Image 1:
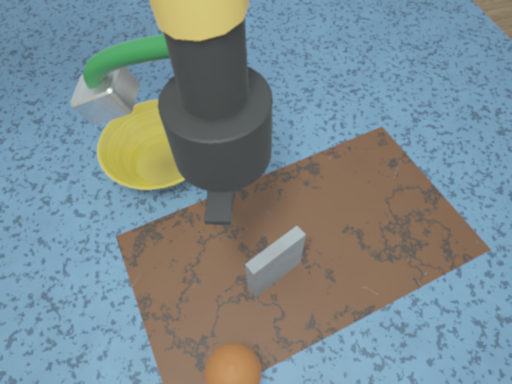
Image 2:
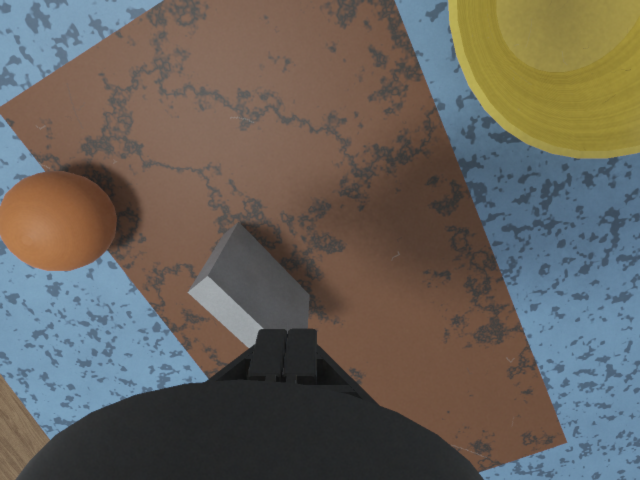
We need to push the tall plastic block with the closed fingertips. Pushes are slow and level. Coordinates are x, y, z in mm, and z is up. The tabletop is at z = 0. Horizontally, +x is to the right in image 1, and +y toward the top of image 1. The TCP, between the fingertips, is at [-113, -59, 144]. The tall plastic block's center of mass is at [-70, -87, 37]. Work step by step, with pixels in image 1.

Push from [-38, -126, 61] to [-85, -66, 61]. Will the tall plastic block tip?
Center of mass: [275, 263]
Path: [308, 291] to [261, 237]
The push is 61 mm up, and the edge of the base is 7 mm past the center of mass.
Tipping takes table friction over about 0.1, and most tables have more.
Answer: Yes
